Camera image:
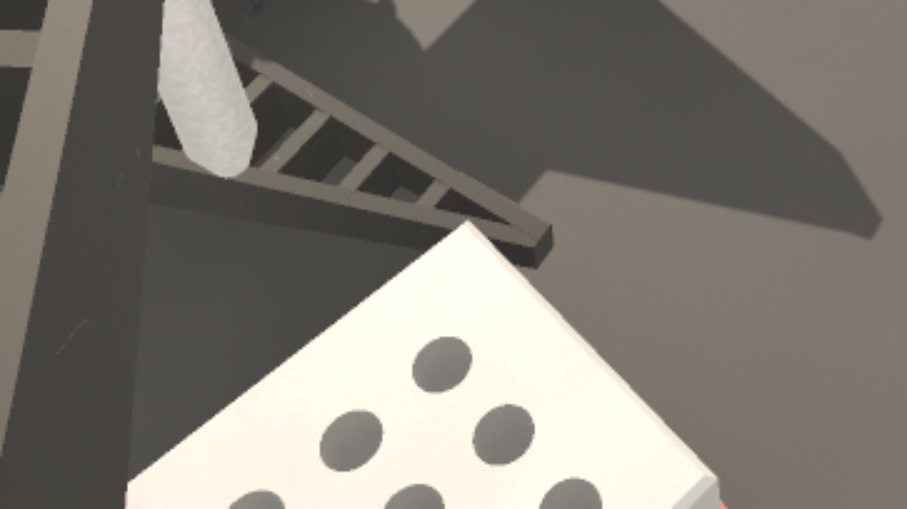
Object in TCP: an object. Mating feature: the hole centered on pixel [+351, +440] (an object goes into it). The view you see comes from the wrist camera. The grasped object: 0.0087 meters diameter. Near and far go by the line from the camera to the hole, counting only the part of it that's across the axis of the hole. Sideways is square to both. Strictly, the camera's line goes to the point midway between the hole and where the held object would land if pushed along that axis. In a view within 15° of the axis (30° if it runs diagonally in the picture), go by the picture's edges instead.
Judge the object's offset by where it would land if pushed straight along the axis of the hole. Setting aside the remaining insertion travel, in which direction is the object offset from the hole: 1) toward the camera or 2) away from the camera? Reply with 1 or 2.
2
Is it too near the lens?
No
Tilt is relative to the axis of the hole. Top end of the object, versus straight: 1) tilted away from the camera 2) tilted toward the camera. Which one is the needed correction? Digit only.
2
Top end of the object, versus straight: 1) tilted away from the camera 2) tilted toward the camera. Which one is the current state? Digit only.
1
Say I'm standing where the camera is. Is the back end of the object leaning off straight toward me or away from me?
Away
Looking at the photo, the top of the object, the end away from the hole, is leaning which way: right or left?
right
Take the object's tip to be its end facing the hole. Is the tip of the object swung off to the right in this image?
No.
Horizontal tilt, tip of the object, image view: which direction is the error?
Left
